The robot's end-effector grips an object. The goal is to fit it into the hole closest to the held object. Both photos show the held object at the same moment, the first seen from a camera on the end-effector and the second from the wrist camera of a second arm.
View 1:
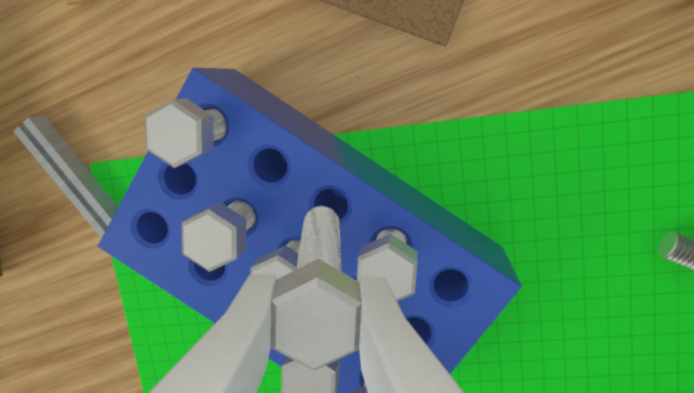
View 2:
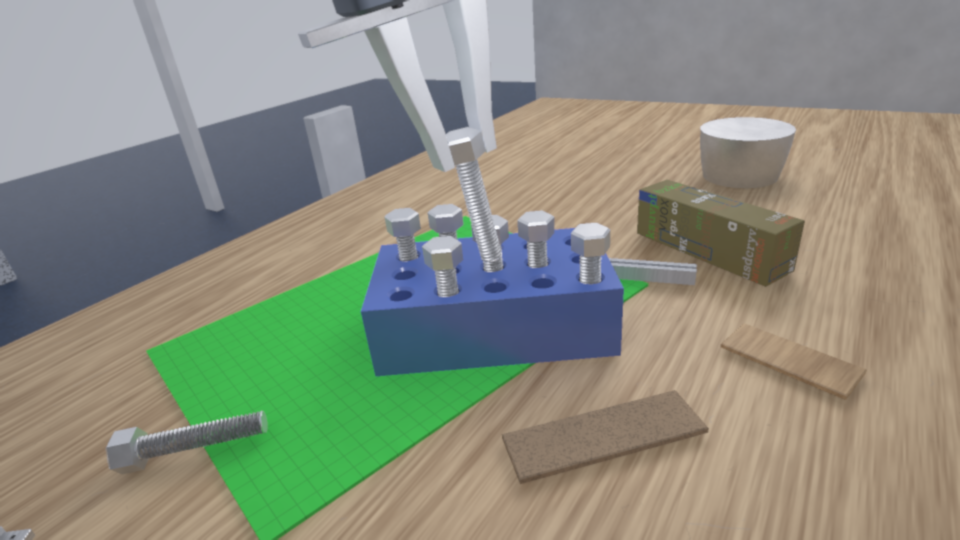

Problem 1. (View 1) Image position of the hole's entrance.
[330, 206]
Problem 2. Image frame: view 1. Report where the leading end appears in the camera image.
[321, 222]
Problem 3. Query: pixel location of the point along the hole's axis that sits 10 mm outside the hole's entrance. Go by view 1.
[325, 213]
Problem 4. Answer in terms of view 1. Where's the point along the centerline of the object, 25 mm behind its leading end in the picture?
[320, 248]
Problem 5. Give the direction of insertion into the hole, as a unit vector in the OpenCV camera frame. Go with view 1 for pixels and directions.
[0.13, -0.22, 0.97]
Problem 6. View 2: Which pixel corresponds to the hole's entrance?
[495, 285]
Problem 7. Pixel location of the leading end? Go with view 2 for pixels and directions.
[491, 257]
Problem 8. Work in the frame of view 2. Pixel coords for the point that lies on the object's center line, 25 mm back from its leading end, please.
[481, 217]
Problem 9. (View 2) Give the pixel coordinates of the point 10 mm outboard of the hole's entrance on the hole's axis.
[493, 270]
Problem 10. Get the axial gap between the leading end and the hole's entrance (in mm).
17.9
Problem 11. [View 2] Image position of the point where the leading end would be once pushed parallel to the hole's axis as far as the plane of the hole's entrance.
[494, 284]
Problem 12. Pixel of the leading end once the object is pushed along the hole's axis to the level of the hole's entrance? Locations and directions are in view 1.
[330, 208]
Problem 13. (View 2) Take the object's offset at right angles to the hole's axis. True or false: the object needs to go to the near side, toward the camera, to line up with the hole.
True
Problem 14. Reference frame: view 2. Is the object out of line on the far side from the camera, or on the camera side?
On the far side from the camera, 0.7 mm.
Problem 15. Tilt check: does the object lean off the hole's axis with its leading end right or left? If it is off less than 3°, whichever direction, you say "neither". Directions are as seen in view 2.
Right
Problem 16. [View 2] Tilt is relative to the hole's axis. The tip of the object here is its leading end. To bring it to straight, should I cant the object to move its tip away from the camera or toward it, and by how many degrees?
Tip toward the camera, 3°
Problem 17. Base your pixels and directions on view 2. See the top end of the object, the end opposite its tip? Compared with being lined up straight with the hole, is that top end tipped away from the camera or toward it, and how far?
Toward the camera, 3 degrees.
